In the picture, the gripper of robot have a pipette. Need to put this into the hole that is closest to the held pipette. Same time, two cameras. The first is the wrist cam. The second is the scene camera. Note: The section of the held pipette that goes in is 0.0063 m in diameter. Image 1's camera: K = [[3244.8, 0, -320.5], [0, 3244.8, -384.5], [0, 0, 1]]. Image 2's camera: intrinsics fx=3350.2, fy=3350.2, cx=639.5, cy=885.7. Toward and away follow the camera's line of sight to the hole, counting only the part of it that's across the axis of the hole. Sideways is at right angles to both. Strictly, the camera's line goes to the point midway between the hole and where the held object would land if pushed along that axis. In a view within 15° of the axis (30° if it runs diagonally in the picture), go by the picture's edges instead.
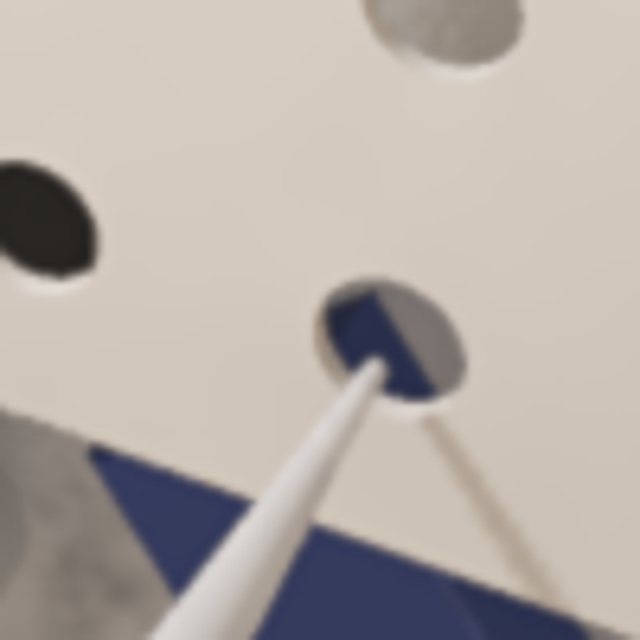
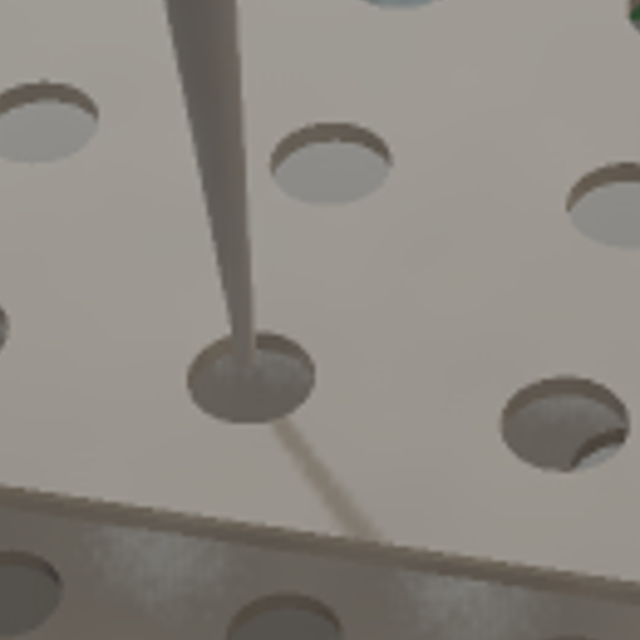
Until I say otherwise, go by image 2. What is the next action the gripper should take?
It's lined up and straight, so guide it straight in.
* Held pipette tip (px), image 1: (376, 370)
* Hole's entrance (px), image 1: (388, 349)
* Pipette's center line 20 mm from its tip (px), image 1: (246, 571)
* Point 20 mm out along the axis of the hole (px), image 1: (262, 547)
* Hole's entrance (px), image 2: (251, 377)
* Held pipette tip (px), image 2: (246, 361)
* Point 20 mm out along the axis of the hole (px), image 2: (223, 150)
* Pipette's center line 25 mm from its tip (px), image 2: (209, 68)
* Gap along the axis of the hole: 1.8 mm
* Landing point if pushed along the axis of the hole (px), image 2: (249, 380)
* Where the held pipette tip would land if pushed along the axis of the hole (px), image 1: (387, 353)
